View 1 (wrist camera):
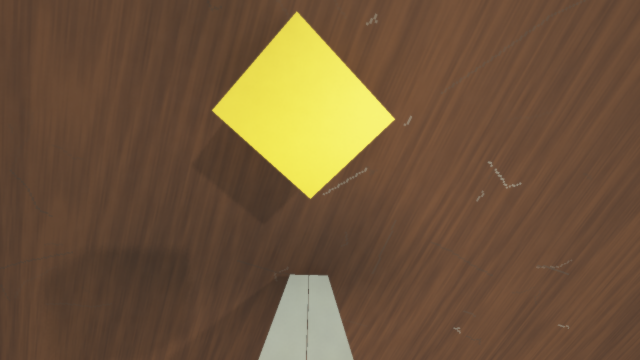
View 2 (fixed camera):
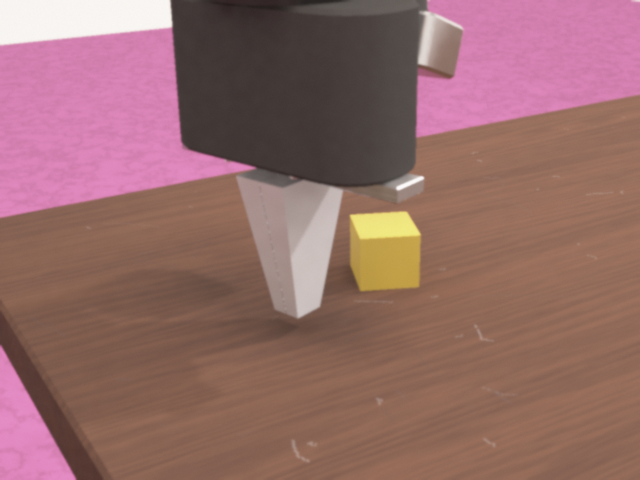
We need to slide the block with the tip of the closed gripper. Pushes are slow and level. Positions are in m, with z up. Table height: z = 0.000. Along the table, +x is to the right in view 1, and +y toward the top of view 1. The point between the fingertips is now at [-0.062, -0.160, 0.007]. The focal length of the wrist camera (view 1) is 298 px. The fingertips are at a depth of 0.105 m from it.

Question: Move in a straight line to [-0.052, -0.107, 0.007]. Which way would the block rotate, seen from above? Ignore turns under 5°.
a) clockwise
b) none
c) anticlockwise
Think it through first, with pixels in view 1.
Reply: The push goes from [308, 289] to [343, 141].
In view 1, it goes mostly up.
The center of mass is at [305, 108].
The push's line passes right of the center of mass.
Pushing up, right of the center of mass, turns it counterclockwise.
Answer: c

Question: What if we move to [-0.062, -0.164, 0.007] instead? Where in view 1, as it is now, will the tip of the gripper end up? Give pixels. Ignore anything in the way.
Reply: [308, 299]

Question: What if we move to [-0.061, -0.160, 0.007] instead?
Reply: [312, 289]
